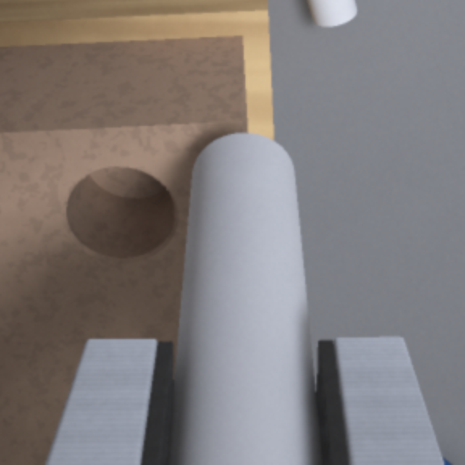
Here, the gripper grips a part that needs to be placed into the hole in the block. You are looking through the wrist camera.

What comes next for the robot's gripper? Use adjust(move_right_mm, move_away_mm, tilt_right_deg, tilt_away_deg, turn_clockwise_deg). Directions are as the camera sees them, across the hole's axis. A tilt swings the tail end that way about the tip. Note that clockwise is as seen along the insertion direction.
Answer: adjust(-18.0, 14.2, -1, 0, 0)

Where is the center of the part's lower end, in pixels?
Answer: [243, 177]

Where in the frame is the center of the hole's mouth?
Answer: [120, 215]

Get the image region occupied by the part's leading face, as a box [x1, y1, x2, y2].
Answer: [192, 132, 294, 219]

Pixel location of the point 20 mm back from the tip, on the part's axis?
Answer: [244, 278]

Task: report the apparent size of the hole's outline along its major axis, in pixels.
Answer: 110

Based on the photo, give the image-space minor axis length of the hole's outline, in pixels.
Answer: 90

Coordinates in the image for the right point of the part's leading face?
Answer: [294, 181]

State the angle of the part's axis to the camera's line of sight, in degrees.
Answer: 36.9

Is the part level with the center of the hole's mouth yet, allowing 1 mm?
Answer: No

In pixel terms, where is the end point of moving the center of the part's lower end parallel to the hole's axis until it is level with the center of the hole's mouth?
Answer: [243, 151]

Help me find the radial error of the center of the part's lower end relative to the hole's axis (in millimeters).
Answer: 23
